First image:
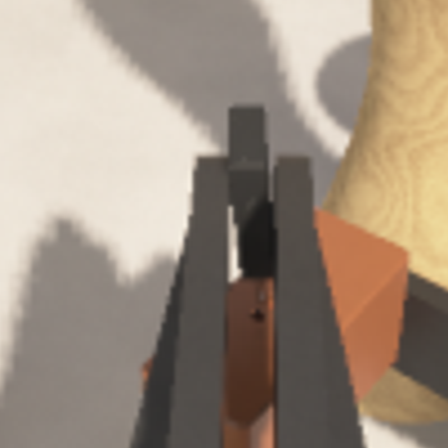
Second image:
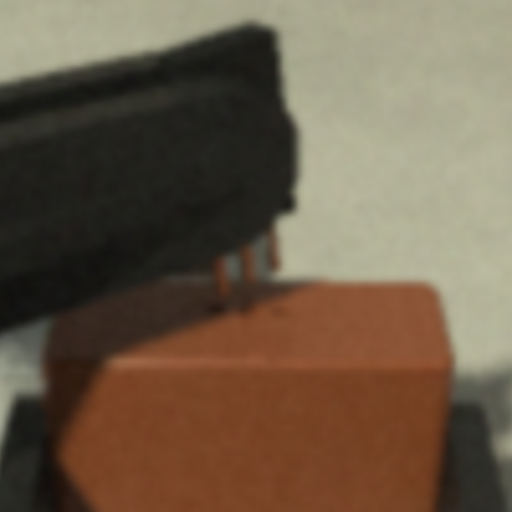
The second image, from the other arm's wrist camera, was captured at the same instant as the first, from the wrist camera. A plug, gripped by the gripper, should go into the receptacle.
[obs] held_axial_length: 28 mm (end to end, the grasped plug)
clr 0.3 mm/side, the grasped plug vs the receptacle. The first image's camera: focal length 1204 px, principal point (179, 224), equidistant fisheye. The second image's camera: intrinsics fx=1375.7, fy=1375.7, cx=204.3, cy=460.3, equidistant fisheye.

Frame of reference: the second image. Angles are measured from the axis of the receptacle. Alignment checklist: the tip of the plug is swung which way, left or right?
right
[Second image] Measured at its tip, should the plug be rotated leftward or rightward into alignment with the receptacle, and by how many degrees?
Leftward, 6.7°
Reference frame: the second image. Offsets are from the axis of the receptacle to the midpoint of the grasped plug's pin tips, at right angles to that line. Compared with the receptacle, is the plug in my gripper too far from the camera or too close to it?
It's too far from the camera.
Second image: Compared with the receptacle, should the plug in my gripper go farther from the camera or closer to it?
It should go closer to the camera.
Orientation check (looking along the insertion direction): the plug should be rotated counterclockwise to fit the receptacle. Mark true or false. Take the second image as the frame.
False
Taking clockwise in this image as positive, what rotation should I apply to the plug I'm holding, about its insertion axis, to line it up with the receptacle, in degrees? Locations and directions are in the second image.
+35.3°
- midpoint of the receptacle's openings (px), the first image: (273, 301)
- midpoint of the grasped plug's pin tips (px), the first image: (259, 283)
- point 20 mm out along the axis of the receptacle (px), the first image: (277, 190)
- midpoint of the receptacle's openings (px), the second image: (249, 310)
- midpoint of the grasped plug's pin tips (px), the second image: (248, 281)
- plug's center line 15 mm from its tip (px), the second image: (232, 154)
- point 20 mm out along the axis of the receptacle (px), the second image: (250, 138)
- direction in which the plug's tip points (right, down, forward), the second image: [0.13, 0.81, 0.58]
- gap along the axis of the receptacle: 2.2 mm
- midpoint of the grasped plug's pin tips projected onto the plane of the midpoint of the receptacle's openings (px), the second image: (248, 299)
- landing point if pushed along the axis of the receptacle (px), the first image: (259, 294)
